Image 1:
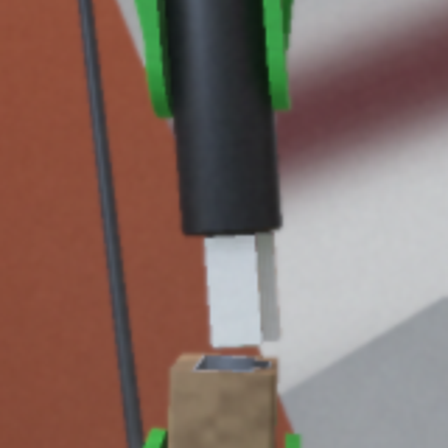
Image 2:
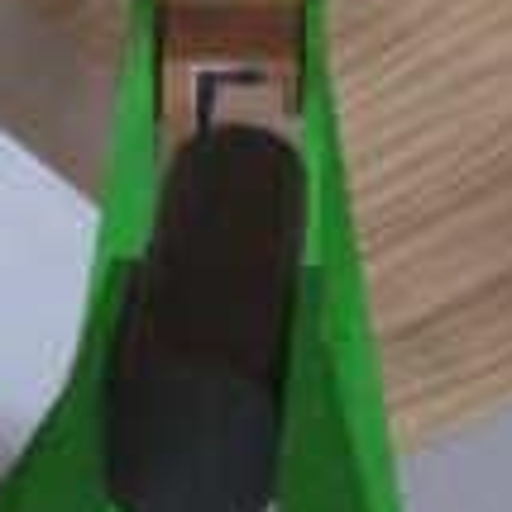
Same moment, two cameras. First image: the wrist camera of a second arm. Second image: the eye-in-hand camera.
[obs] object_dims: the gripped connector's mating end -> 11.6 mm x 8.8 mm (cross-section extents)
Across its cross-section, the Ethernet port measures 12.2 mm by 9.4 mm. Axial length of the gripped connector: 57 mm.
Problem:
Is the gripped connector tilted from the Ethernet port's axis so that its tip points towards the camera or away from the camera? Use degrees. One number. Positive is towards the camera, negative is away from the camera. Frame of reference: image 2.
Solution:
-2
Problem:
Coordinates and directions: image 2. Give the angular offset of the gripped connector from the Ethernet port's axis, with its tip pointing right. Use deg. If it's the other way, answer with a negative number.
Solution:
6
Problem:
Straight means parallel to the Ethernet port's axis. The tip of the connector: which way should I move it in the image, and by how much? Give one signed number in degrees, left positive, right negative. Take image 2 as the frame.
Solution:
6°
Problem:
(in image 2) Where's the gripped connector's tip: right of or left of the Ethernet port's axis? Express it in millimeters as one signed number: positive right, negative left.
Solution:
1.9
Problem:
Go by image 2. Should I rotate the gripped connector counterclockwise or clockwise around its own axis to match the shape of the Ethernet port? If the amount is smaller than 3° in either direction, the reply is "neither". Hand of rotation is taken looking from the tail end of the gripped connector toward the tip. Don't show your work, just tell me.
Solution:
neither
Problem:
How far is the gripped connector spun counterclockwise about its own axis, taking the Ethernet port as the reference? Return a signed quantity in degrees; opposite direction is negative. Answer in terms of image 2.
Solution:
-1
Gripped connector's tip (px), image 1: (240, 341)
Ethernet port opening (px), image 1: (226, 363)
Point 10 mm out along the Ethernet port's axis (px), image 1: (228, 291)
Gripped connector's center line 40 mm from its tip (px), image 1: (220, 51)
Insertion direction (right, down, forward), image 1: [-0.04, 1.00, 0.06]
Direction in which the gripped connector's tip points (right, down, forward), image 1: [0.07, 1.00, 0.04]
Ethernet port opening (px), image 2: (230, 122)
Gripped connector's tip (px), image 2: (249, 134)
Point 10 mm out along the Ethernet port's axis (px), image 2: (232, 164)
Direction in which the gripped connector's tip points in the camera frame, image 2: [-0.01, -0.35, 0.94]
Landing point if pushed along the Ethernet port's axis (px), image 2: (248, 122)
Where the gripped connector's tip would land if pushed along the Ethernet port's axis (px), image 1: (240, 363)
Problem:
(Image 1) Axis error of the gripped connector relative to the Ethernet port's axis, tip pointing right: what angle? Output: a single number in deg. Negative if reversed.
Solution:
6
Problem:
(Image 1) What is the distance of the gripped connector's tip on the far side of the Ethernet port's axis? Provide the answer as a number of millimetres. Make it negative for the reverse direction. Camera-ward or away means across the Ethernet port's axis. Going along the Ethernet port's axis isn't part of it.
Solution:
-0.2
